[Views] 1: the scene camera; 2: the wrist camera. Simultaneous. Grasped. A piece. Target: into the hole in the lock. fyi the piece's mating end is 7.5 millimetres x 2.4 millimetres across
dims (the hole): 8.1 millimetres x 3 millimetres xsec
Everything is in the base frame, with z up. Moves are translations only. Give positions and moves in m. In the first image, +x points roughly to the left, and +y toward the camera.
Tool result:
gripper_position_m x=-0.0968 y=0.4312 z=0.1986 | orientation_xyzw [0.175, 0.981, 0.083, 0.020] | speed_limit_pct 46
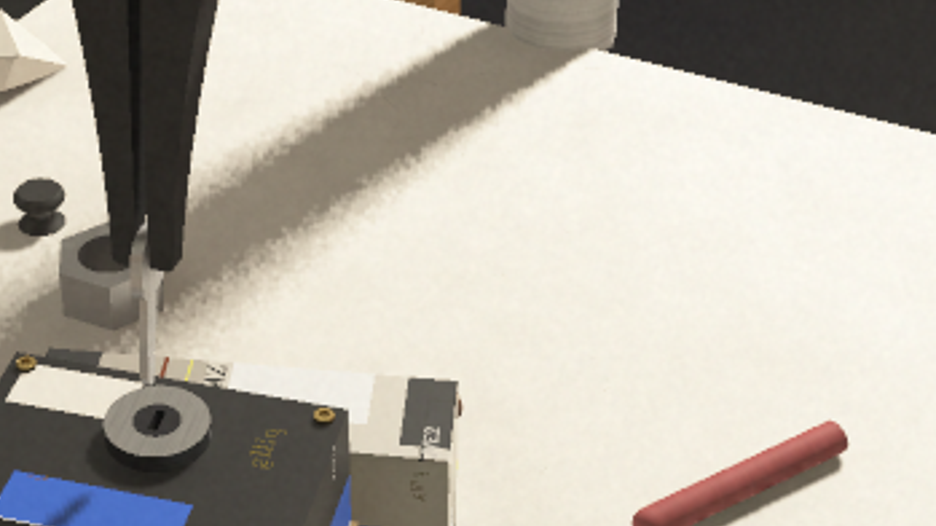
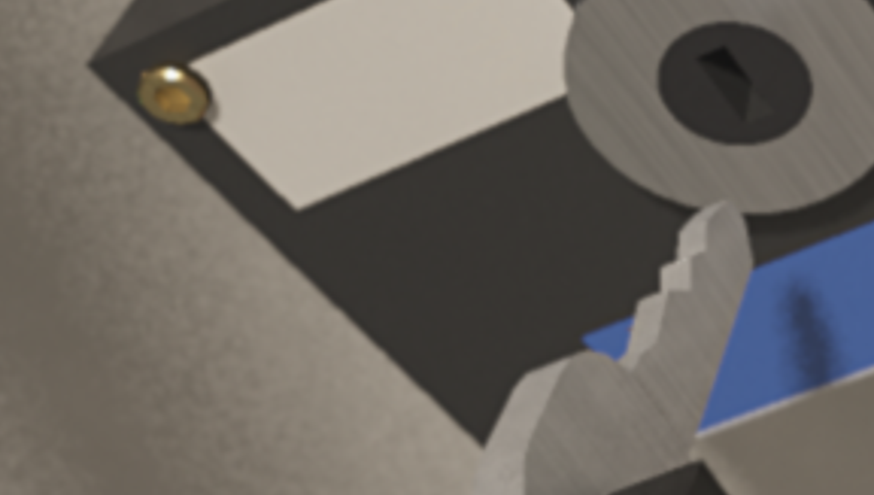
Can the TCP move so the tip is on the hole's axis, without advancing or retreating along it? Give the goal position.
x=-0.0981 y=0.4293 z=0.1986
